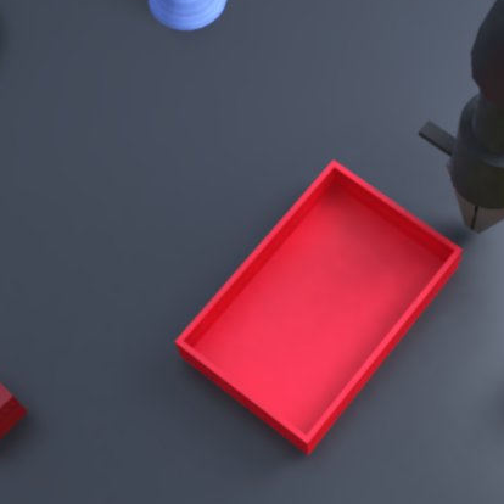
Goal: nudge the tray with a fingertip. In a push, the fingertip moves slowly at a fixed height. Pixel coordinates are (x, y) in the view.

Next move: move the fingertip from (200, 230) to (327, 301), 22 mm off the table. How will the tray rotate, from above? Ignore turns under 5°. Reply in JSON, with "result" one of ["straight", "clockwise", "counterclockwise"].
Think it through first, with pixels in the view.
In the view, it goes mostly right.
The center of mass is at (321, 306). Projected to the push's height, it's at (321, 301).
The push's line passes through the center of mass.
Pushing right, through the center of mass, slides it with almost no turn.
Answer: {"result": "straight"}
